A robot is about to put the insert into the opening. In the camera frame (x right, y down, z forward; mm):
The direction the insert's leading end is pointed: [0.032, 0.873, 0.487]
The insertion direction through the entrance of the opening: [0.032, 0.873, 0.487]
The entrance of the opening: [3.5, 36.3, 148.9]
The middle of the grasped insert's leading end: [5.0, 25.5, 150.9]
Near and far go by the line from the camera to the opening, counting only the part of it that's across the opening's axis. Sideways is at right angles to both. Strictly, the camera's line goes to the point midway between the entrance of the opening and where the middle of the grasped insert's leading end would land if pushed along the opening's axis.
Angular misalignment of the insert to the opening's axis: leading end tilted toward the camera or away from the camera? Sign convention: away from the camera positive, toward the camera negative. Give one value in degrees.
0
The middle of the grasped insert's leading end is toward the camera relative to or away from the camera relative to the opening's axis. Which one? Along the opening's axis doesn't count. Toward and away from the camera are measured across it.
Away
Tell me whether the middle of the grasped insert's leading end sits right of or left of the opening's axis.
Right
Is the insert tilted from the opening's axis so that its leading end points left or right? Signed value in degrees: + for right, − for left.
0
